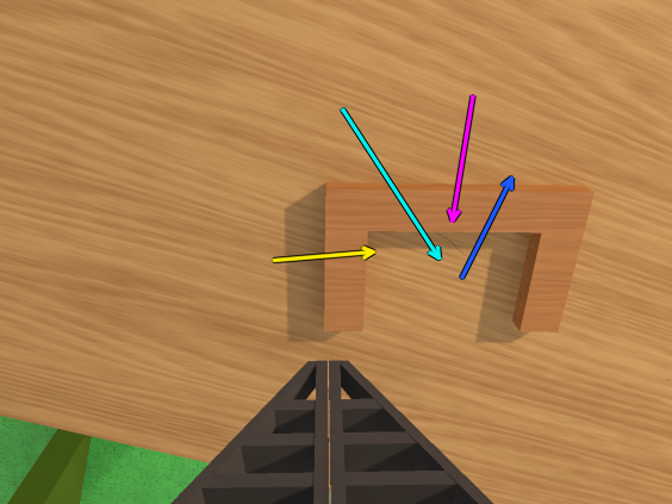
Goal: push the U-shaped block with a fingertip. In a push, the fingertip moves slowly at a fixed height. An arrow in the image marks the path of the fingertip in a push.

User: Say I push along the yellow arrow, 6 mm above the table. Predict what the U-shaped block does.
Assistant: It slides along with almost no turn.
